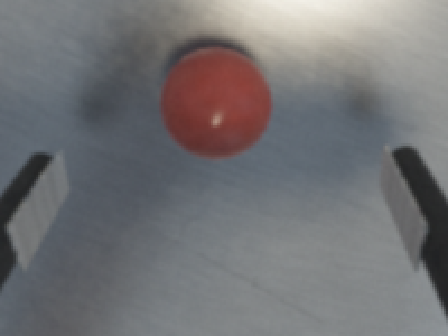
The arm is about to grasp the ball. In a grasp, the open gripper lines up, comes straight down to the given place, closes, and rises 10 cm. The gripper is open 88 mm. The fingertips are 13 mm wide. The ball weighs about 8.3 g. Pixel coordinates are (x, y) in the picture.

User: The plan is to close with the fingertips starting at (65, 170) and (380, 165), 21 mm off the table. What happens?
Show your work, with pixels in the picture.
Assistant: Way in: clear.
The fingers overlap it by 4 mm from their tips.
They meet a corner or a slope.
That's too steep for friction to hold.
Answer: It slips out as the fingers close.
